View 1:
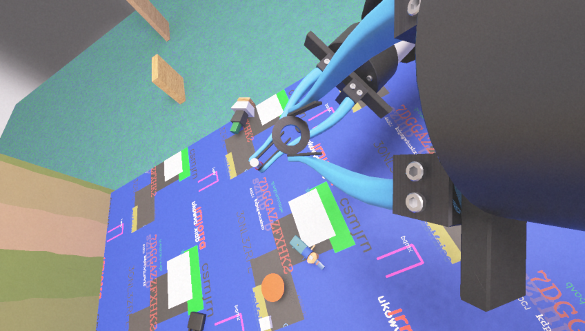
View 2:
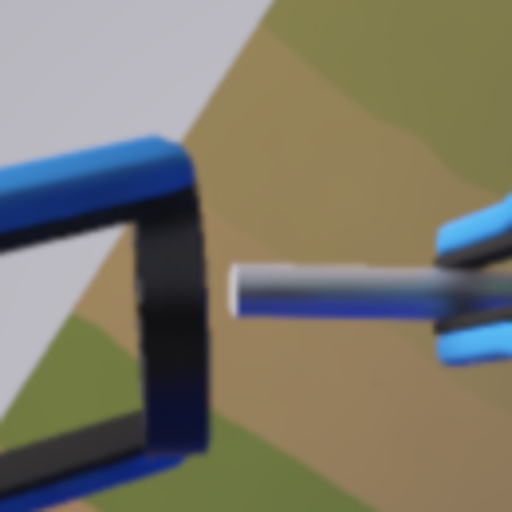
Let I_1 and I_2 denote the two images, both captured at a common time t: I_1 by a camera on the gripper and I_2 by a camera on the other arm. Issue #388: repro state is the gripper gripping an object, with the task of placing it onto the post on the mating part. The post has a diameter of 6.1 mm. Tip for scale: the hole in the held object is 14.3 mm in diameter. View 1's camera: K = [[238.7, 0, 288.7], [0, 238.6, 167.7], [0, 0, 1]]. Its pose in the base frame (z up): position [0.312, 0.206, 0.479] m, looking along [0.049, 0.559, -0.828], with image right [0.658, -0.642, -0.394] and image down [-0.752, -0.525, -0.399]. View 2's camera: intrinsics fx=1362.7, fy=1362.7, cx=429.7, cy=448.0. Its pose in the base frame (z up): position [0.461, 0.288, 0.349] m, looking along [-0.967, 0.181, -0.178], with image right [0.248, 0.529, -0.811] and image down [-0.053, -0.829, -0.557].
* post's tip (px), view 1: (254, 162)
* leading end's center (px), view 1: (290, 135)
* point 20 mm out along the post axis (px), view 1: (251, 160)
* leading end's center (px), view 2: (199, 313)
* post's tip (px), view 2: (233, 290)
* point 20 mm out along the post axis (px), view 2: (50, 286)
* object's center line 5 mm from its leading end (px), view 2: (143, 315)
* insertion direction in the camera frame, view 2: [0.96, -0.01, 0.27]
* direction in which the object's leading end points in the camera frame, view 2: [0.97, -0.05, 0.22]
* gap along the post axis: 7.0 mm
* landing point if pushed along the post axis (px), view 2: (277, 314)
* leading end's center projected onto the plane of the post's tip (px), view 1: (289, 137)
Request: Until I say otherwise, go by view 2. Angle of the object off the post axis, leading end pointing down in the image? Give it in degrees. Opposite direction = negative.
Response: -3
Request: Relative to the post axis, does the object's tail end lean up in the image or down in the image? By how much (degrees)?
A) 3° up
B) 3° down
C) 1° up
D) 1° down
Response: B
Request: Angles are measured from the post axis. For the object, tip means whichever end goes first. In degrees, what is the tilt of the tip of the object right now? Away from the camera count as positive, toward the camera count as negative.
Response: -3°
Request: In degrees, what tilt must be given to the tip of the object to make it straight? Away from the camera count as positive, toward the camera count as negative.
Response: +3°
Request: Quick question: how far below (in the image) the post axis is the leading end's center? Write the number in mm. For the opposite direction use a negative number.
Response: 2.4
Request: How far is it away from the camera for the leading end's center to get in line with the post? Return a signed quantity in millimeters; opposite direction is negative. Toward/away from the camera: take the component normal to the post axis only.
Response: 31.1
